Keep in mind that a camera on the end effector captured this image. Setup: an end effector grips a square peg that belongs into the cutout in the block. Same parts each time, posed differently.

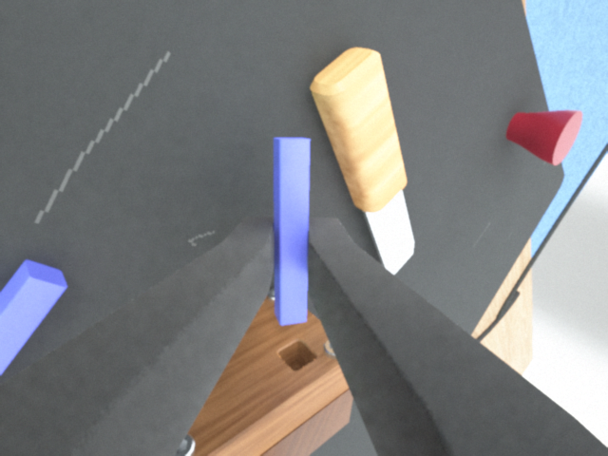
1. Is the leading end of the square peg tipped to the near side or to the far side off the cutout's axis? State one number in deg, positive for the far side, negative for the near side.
-14
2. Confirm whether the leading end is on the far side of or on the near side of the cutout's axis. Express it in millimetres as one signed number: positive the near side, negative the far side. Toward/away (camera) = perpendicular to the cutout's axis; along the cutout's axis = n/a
-3.2
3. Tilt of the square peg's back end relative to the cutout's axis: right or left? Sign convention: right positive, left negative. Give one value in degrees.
-2
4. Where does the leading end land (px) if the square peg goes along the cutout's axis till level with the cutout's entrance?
(289, 345)
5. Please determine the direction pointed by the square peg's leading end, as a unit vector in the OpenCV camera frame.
[-0.02, 0.96, 0.27]

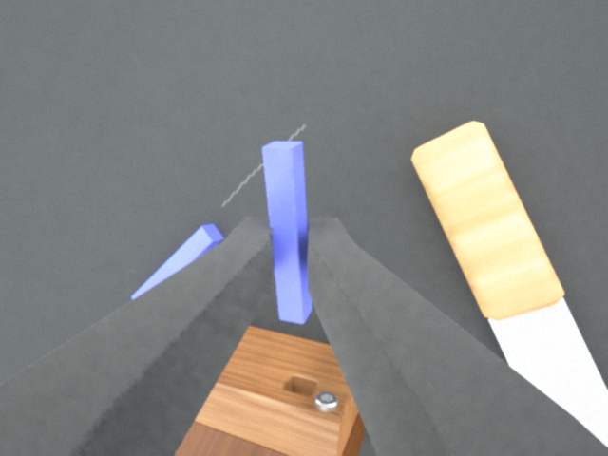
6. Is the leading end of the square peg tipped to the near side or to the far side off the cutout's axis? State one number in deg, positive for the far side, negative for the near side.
16
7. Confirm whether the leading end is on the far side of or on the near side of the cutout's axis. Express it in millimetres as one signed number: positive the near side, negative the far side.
-2.7
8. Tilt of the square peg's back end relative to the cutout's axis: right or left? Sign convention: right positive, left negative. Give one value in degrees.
-7
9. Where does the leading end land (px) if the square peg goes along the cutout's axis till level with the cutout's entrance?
(291, 379)
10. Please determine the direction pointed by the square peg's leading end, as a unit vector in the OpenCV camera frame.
[0.06, 0.92, 0.40]

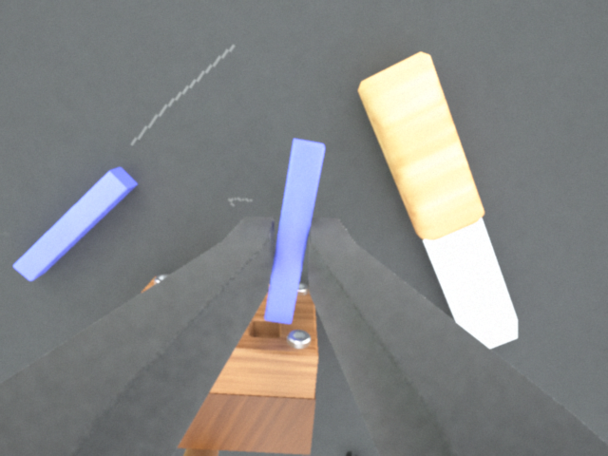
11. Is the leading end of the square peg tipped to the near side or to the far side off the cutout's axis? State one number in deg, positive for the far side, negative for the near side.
3
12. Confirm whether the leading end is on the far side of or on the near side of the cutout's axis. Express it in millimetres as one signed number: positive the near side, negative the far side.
-0.8
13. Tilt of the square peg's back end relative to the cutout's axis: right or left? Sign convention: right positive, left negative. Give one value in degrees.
6
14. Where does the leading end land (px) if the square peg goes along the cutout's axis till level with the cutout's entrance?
(277, 326)
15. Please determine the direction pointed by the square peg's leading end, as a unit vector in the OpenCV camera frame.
[-0.17, 0.93, 0.34]

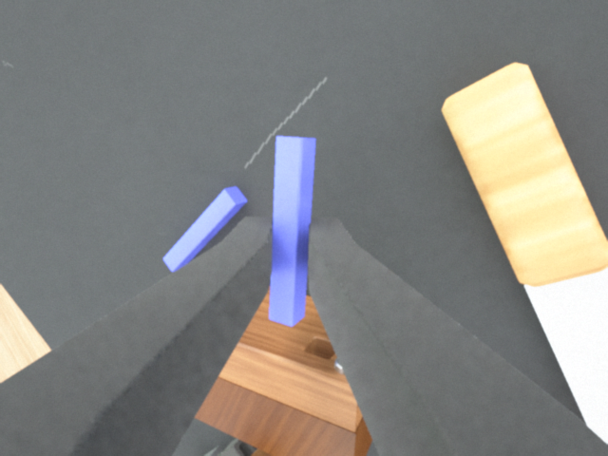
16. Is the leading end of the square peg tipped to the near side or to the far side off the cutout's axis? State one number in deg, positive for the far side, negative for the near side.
-1
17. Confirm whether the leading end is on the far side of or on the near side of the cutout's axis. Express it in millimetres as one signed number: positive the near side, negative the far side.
1.8
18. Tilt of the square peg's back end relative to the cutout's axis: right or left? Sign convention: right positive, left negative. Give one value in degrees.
1
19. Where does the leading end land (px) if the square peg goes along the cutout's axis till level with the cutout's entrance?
(286, 348)
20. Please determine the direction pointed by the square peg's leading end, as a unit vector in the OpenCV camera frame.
[-0.06, 0.97, 0.22]

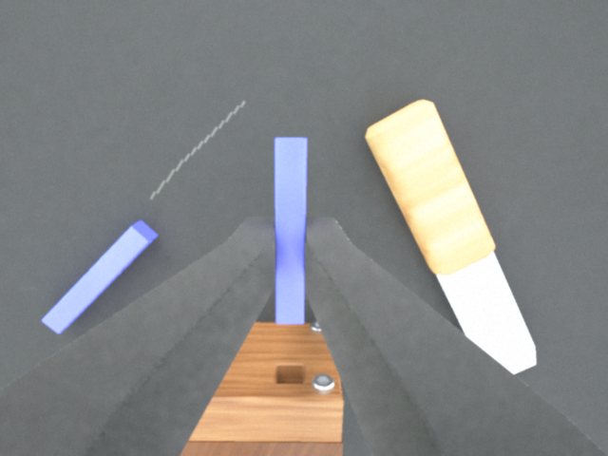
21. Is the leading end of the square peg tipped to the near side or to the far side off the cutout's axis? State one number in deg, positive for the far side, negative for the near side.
0
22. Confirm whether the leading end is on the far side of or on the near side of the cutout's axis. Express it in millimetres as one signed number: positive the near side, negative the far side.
0.0
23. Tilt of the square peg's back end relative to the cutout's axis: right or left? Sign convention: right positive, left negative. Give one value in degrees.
0
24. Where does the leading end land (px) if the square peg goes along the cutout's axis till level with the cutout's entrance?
(289, 373)
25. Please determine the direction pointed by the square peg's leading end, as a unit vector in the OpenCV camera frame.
[-0.02, 0.96, 0.27]

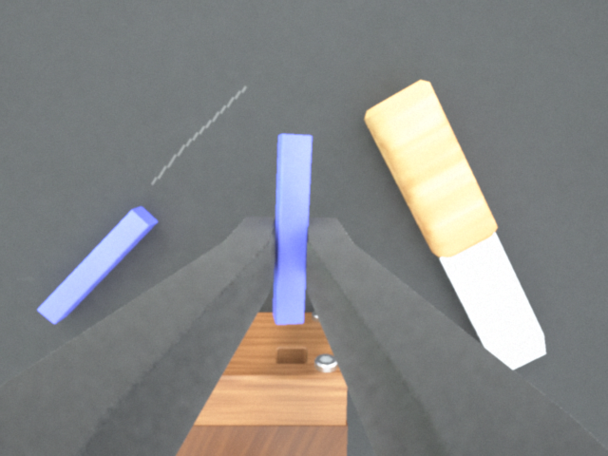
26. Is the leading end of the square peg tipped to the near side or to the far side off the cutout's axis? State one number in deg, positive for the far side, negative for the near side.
-1
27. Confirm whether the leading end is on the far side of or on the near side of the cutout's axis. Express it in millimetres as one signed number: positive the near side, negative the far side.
1.4
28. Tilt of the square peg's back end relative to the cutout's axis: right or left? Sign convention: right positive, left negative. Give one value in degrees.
2
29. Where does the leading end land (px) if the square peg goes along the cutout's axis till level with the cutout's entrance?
(287, 357)
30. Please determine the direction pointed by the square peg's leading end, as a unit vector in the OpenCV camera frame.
[-0.04, 0.99, 0.16]
